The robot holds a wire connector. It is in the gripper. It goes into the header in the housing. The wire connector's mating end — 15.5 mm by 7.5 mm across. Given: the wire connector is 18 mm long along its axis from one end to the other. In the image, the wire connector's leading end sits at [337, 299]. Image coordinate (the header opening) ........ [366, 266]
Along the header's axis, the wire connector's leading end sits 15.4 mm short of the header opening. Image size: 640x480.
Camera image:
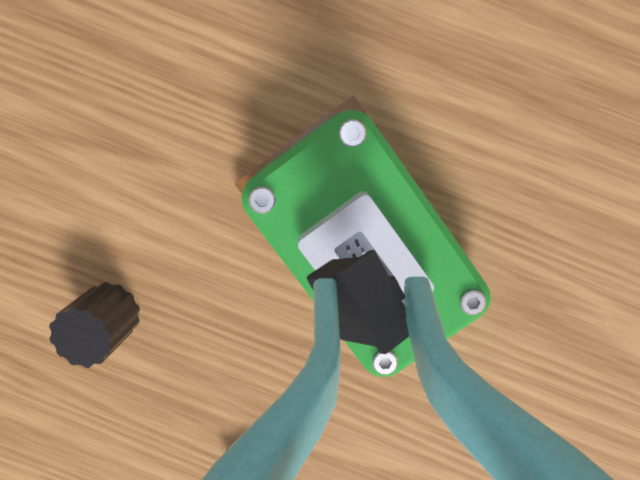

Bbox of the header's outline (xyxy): [332, 229, 400, 303]
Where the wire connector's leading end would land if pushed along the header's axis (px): [334, 280]
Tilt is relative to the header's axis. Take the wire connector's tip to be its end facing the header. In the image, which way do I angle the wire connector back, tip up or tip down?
Tip up
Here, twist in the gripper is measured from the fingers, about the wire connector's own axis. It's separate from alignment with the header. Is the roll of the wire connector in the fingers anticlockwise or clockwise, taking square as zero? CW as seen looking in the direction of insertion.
Anticlockwise
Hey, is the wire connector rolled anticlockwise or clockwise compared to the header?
Clockwise
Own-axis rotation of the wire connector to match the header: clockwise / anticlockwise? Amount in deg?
8° anticlockwise
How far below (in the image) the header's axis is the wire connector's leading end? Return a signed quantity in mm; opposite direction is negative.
3.1
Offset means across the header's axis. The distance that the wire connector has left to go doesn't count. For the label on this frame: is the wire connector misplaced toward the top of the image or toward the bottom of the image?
Bottom
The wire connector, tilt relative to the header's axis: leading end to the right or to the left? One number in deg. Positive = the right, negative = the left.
-23
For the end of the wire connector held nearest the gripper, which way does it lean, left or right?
right
